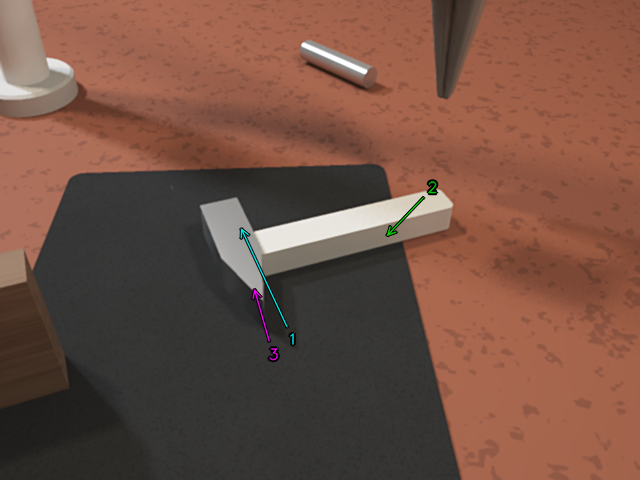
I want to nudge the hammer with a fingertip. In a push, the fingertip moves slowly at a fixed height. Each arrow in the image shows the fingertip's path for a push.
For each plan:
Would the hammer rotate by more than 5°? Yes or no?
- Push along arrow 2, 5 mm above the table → Yes
